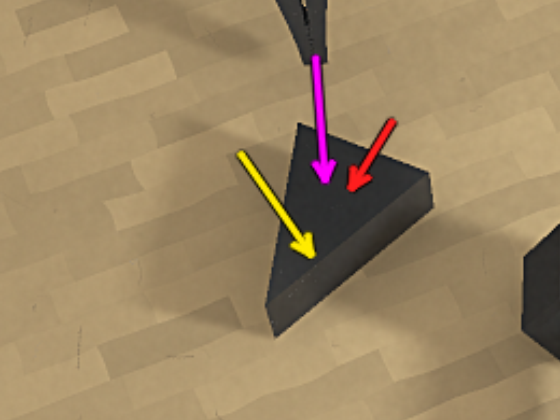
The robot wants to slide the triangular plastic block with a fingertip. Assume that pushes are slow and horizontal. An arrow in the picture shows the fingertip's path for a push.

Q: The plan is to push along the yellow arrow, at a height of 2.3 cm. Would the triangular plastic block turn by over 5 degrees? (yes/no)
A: yes

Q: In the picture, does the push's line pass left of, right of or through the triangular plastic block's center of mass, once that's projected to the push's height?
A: Left of it

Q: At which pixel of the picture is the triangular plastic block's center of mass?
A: (335, 216)

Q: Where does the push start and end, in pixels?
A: From (241, 154) to (310, 254)
